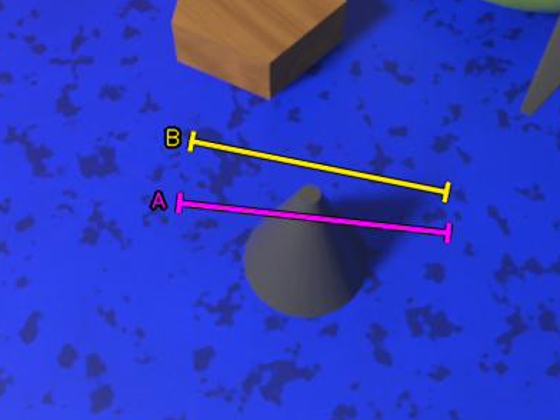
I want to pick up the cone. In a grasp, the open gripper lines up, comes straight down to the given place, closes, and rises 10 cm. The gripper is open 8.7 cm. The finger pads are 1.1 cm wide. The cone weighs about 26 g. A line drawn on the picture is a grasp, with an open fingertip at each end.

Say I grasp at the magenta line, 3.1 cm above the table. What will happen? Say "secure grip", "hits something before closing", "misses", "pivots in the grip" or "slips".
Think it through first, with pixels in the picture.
Open fingertips: (179, 202) and (448, 232)
Way in: clear.
The fingers overlap it by 1.7 cm from their tips.
Width at the pads: 1.9 cm
Once gripped, the pads press on it about 20° from head-on.
Weight: about 26 g
Center of mass: (306, 241), 0.0 cm horizontally from the middle of where it's gripped
The pads can hold that.
Answer: secure grip
